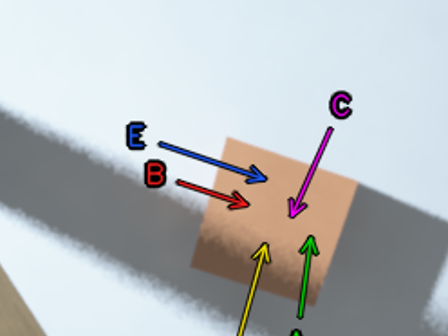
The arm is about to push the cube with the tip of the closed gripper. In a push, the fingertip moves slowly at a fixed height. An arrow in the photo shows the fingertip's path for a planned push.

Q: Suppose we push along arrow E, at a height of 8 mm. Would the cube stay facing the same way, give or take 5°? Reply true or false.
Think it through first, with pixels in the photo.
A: The push goes from [160, 144] to [263, 178].
In the photo, it goes mostly right.
The center of mass is at [274, 218]. Projected to the push's height, it's at [276, 214].
The push's line passes above the center of mass.
Pushing right, above the center of mass, turns it clockwise.
Answer: false
